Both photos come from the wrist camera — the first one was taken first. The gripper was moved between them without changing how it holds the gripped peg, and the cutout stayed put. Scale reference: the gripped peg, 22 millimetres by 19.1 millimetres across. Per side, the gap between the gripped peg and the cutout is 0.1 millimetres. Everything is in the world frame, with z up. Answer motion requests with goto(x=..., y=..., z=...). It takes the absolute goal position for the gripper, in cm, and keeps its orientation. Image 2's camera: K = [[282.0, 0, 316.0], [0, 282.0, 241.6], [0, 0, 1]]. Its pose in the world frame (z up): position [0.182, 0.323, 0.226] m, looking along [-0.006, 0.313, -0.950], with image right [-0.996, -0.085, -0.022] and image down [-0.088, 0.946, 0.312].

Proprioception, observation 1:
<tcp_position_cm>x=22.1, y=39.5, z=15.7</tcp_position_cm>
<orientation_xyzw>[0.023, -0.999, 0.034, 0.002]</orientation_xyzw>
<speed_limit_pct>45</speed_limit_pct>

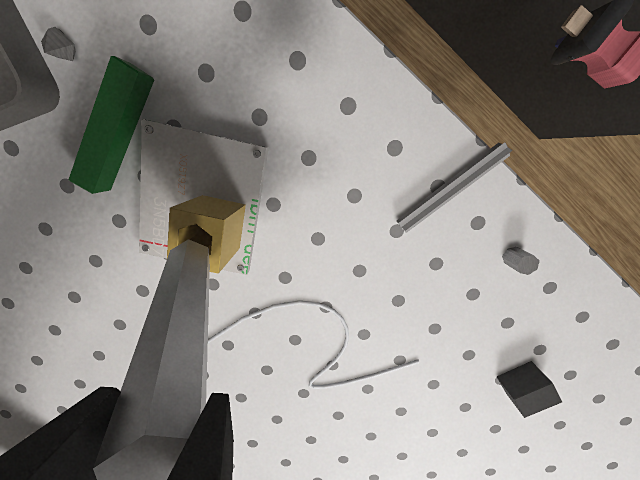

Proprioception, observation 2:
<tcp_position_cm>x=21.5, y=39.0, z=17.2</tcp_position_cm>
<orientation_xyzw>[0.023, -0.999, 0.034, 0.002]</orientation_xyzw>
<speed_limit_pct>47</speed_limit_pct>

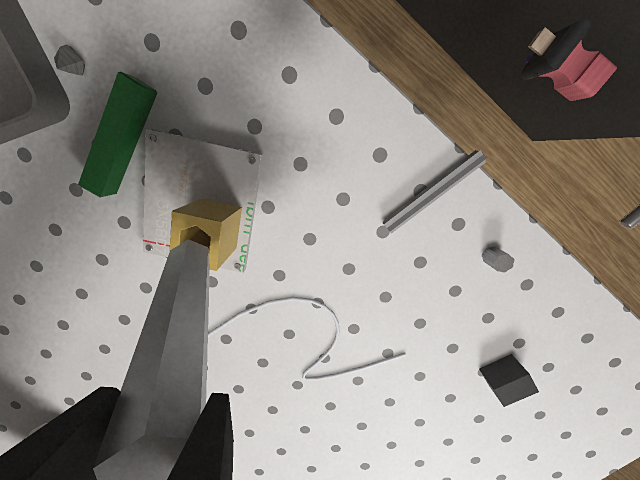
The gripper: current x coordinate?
21.5 cm

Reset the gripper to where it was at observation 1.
goto(x=22.1, y=39.5, z=15.7)
